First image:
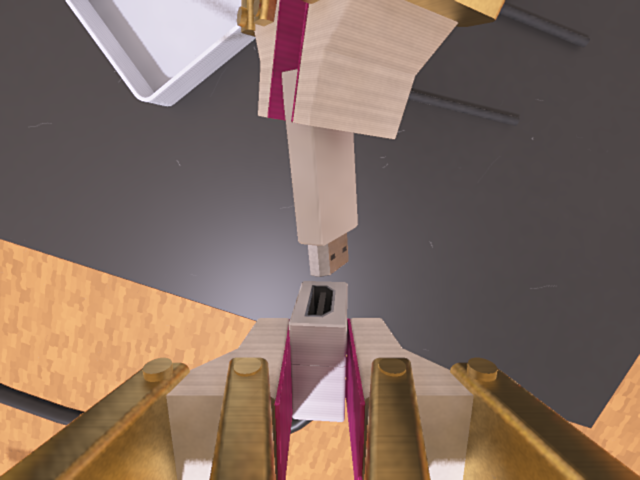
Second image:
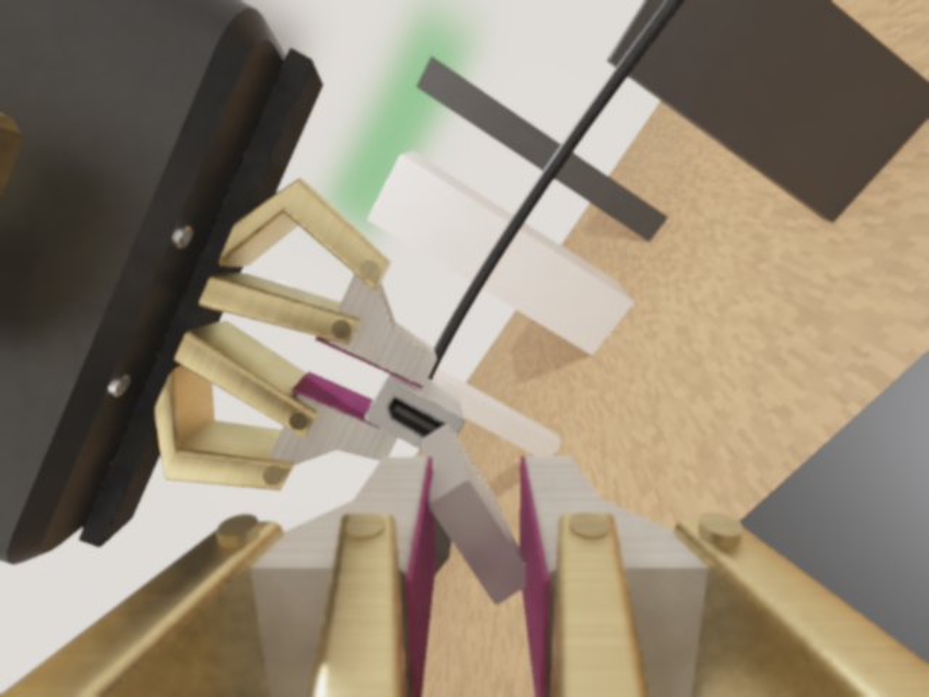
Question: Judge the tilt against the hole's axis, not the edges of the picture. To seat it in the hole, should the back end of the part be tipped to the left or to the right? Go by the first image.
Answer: right
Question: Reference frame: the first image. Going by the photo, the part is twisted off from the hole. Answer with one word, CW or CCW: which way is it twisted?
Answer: CW
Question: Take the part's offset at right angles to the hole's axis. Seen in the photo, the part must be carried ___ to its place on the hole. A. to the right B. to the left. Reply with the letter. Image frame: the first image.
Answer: B
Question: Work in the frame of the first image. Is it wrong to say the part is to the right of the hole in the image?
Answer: No
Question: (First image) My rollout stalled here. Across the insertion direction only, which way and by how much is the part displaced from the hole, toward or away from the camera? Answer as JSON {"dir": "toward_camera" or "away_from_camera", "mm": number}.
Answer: {"dir": "away_from_camera", "mm": 11.7}
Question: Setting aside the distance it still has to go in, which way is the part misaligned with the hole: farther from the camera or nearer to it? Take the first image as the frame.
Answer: Farther
